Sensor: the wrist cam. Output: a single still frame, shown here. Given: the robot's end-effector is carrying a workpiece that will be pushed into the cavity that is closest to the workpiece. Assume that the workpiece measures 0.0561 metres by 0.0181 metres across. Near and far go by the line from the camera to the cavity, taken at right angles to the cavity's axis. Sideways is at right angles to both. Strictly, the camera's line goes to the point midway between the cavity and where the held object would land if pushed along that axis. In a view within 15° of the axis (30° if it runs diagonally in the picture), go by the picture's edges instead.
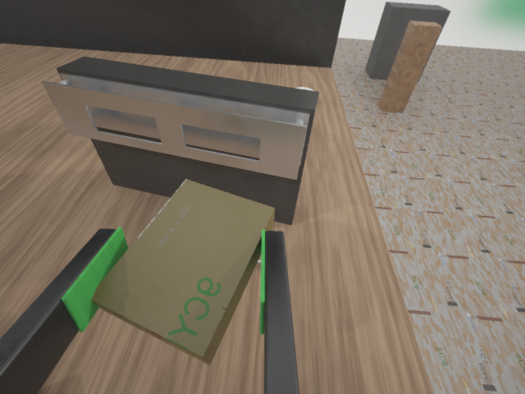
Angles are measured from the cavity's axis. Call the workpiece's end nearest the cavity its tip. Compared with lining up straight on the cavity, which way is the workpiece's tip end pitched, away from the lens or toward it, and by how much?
Toward the lens, 9°

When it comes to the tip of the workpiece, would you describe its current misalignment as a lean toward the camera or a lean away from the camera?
Toward

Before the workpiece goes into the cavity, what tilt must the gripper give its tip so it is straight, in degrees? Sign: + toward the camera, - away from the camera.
-9°

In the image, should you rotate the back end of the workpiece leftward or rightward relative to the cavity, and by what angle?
Rightward, 5°

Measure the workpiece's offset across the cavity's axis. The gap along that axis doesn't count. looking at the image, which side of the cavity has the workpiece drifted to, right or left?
right

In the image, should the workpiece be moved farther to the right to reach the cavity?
No
